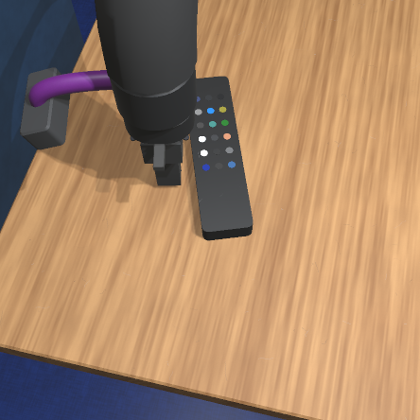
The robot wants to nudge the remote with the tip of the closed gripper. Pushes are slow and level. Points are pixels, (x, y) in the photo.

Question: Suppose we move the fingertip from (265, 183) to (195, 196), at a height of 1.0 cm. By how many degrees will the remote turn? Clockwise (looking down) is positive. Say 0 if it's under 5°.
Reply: 34
